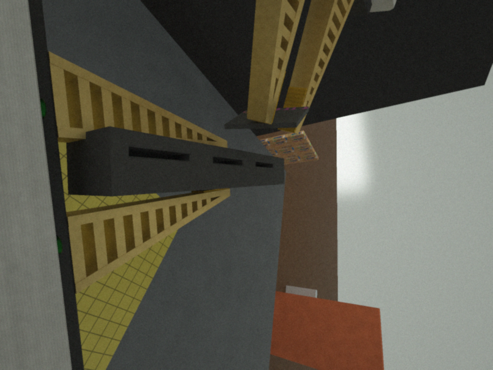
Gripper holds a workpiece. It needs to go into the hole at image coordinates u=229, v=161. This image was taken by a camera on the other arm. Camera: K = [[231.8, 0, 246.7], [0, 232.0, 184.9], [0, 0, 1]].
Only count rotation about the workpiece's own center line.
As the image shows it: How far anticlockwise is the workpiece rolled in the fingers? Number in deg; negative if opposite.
28

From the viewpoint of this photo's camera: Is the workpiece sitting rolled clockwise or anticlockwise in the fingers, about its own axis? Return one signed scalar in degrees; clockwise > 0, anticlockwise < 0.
-28

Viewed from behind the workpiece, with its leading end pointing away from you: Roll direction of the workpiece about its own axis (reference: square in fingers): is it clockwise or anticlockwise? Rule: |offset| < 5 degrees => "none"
anticlockwise

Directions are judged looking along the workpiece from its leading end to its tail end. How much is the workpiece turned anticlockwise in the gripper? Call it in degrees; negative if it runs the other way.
-28
